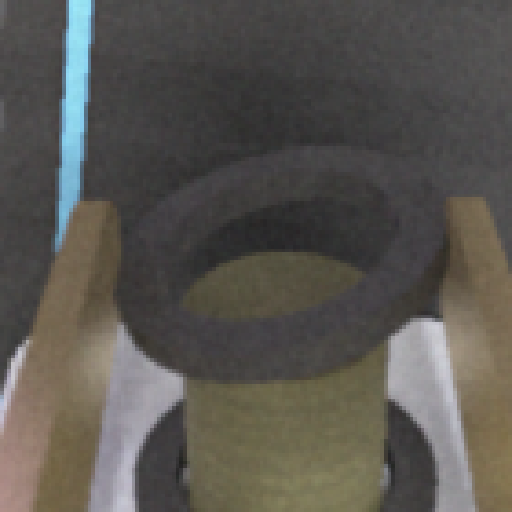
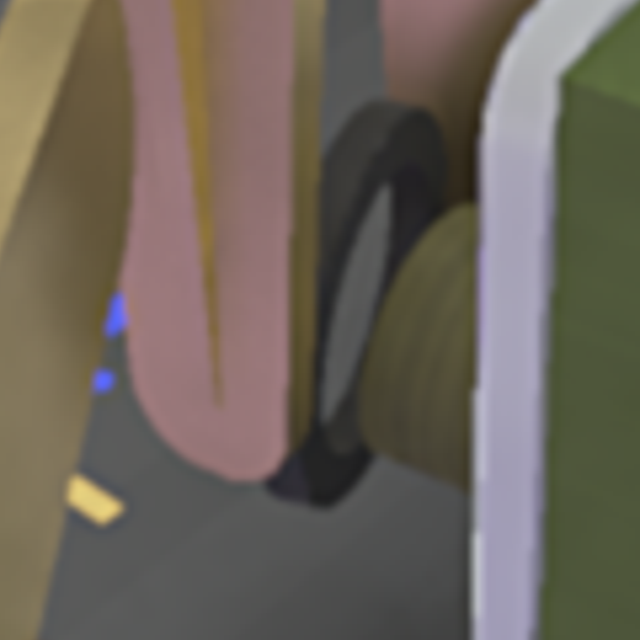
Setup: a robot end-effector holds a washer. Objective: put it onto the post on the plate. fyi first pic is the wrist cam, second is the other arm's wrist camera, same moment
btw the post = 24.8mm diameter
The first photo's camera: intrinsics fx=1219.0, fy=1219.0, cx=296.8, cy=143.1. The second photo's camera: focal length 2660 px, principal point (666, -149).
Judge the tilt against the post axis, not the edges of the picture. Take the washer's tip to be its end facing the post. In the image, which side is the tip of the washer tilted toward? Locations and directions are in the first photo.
Right

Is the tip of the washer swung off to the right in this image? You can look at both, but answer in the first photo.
Yes.

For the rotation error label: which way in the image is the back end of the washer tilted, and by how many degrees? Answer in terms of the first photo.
Left, 13°
